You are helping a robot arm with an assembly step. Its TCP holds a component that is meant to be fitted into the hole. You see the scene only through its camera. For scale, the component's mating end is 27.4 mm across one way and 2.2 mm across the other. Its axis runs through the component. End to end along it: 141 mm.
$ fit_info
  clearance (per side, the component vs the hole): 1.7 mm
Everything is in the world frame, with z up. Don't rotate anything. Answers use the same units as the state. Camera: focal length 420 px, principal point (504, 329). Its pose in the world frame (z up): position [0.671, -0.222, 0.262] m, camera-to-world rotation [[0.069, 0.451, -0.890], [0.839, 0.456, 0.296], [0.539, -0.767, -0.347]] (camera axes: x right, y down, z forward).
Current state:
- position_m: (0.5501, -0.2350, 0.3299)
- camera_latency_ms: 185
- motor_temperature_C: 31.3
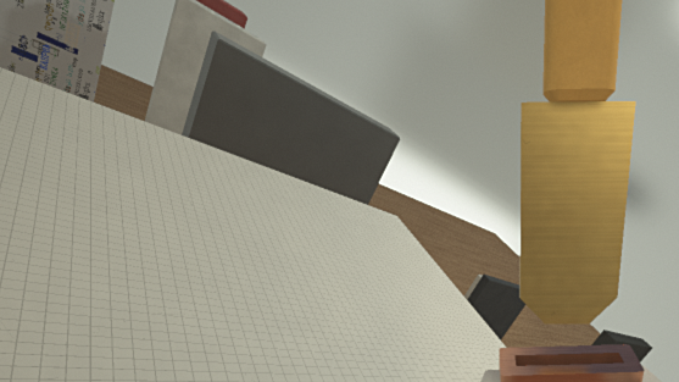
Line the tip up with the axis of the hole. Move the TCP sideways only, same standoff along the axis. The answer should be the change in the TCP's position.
(0.0065, -0.0001, -0.0003)
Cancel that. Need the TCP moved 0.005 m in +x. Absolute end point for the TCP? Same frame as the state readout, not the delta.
(0.5551, -0.2350, 0.3299)
